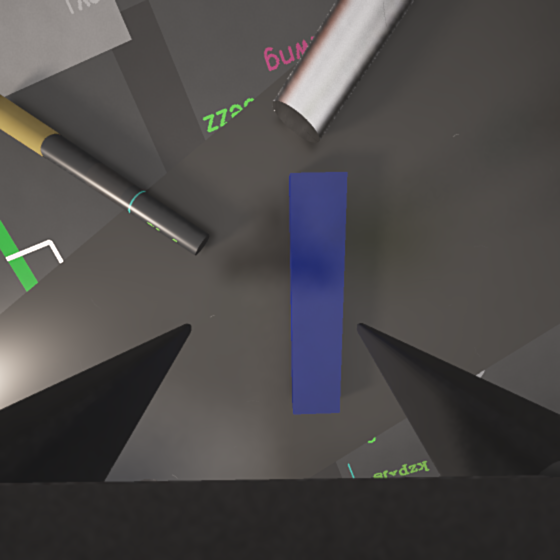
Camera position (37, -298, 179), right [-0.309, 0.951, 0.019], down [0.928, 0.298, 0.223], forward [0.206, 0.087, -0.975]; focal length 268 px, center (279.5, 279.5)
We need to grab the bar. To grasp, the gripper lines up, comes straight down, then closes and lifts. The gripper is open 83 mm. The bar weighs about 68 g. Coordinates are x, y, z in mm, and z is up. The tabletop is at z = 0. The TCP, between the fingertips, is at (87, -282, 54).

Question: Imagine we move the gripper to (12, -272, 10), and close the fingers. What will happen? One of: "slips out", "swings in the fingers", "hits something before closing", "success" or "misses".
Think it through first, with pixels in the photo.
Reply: Open fingertips: (258, 192) and (395, 193)
Their height above the table: 10 mm
Way in: clear.
The fingers overlap it by 4 mm from their tips.
Width at the pads: 33 mm
Once gripped, the pads press on it head-on.
Weight: about 68 g
Center of mass: (315, 302), 70 mm horizontally from the middle of where it's gripped
The pads can hold that.
Answer: success
